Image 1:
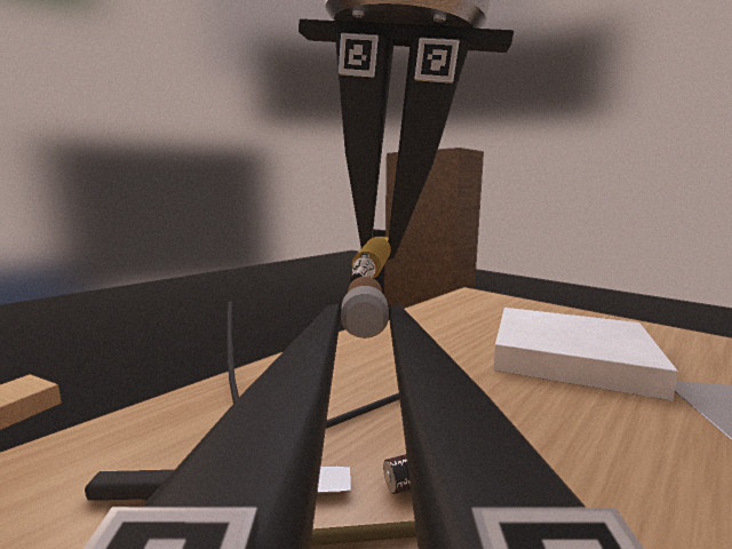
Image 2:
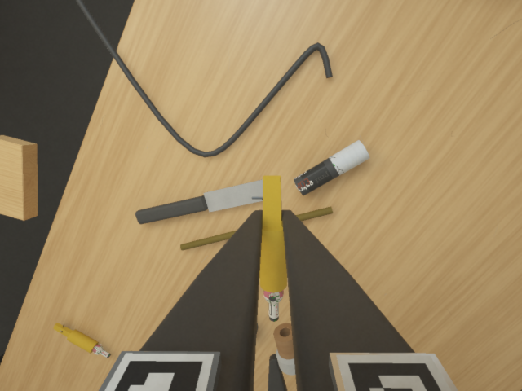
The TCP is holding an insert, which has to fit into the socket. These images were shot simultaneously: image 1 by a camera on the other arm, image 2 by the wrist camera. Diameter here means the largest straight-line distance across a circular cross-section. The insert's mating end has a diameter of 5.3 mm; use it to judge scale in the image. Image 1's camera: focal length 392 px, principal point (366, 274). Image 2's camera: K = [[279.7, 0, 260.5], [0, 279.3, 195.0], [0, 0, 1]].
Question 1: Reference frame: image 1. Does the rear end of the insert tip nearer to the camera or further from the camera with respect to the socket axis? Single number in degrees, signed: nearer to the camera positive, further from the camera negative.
-0.4
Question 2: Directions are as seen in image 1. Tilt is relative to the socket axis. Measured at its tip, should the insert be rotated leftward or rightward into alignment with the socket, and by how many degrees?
Rightward, 11.4°
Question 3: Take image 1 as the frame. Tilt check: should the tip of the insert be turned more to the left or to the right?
right
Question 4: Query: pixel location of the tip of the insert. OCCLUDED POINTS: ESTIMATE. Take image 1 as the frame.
(355, 280)
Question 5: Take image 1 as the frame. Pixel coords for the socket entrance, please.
(364, 292)
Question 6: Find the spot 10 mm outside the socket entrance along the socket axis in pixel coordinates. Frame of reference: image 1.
(364, 283)
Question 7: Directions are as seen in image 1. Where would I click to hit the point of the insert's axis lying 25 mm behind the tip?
(367, 263)
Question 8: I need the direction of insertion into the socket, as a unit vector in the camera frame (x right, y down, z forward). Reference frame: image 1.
[0.00, 0.31, -0.95]
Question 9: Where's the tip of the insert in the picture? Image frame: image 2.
(274, 317)
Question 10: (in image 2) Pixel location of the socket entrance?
(285, 332)
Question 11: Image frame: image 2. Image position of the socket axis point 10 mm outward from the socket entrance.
(281, 317)
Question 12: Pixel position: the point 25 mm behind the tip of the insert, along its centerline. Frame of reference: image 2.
(273, 278)
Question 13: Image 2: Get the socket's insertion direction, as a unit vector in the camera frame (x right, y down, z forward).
[0.22, 0.92, 0.32]
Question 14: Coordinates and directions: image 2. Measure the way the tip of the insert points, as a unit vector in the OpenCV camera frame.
[0.03, 0.94, 0.34]
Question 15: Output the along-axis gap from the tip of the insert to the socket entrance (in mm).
11.2
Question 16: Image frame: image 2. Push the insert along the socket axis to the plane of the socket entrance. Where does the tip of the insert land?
(278, 334)
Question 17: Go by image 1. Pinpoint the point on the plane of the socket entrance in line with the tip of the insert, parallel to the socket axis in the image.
(355, 290)
